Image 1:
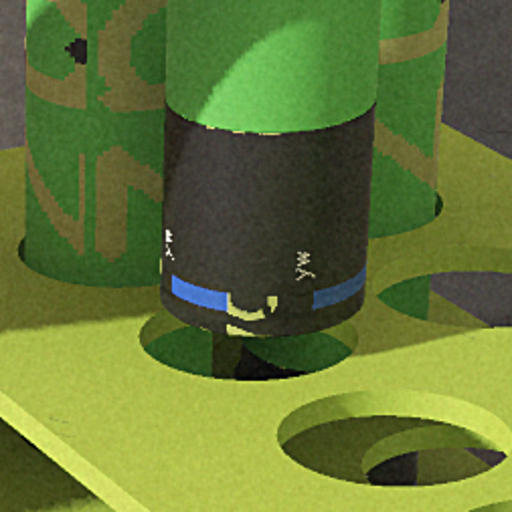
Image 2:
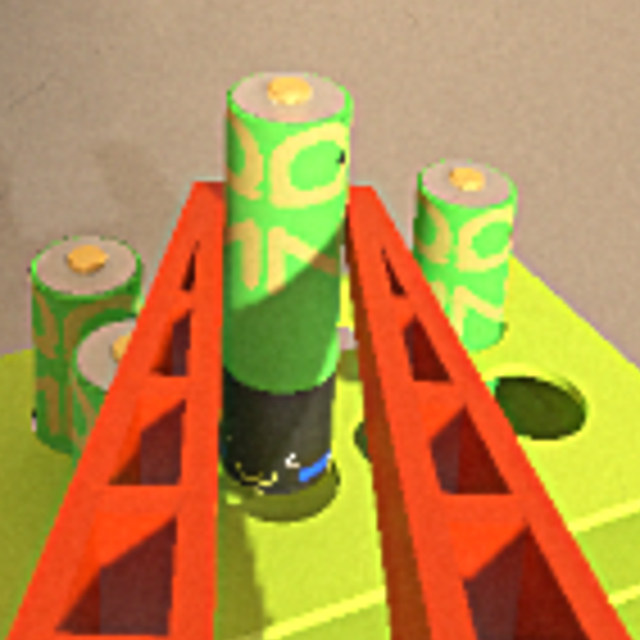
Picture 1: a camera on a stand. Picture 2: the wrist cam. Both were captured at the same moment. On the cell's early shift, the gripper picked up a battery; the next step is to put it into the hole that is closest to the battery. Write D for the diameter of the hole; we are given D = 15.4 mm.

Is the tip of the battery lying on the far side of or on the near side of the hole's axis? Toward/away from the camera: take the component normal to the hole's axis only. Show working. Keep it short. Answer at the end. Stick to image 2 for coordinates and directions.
Image 2: tip at [274, 454], hole at [278, 475]
Image 1: tip at [261, 301], hole at [248, 336]
Let g be the gap along the axis, d the offset away from image 2's camera, and s the offset to the right in image 2
s ≈ -0.6 mm
In image 2 it looks 2.4 mm out along the axis: 0.74 g + 0.68 d = 2.4
In image 1 it looks 0.9 mm across the axis (right is positive): 1.0 d + 0.07 s = 0.9
Solving: g = 2.4 mm, d = 0.9 mm
=> far side

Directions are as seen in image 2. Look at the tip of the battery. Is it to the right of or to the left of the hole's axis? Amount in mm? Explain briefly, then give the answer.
Tip at [274, 454], hole at [278, 475]
Gap along the axis ≈ 2.5 mm
Pushed straight in, it lands at [274, 469]
Its miss has a component of 4.8 px left
Scale that way ≈ 7.9 px/mm
Offset = 4.8 / 7.9 = 0.6 mm
=> 0.6 mm left
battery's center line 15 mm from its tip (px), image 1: [270, 99]
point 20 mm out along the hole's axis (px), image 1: [258, 67]
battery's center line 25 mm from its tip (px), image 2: [281, 284]
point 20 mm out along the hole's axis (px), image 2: [284, 342]
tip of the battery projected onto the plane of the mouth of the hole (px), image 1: [260, 333]

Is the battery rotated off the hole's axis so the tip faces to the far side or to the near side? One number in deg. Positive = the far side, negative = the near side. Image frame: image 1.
0
